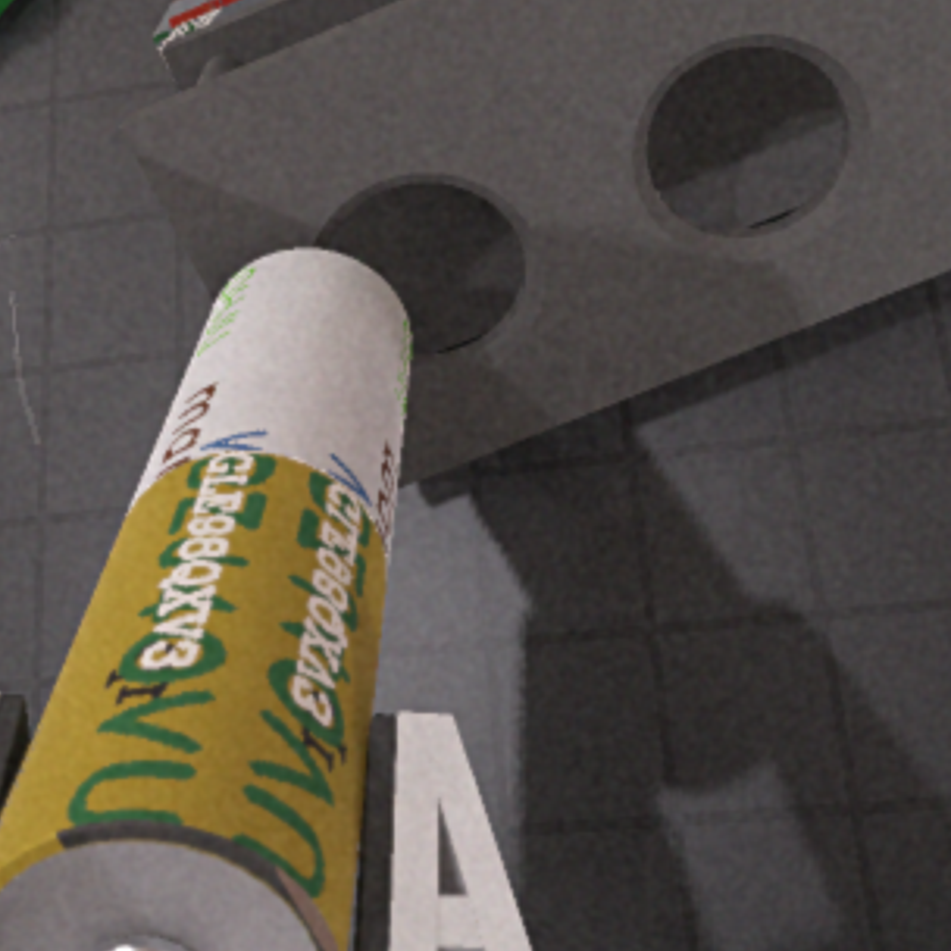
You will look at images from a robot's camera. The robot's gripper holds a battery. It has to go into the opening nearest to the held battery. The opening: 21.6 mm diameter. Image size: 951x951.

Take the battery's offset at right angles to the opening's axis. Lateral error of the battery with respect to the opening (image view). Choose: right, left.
Left
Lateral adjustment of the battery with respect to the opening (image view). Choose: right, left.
Right
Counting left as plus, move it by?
-11.8 mm
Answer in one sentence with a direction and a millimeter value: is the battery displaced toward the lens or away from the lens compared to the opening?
It is displaced 5.1 mm away from the lens.
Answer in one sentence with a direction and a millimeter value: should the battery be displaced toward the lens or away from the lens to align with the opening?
It should be displaced 5.1 mm toward the lens.
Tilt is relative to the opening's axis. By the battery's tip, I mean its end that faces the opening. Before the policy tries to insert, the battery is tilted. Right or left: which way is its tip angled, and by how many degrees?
Right, 4 degrees
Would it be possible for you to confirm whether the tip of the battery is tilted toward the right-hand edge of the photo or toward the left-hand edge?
It is tilted toward the right-hand edge.
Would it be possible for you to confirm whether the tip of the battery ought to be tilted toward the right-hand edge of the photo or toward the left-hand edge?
It ought to be tilted toward the left-hand edge.
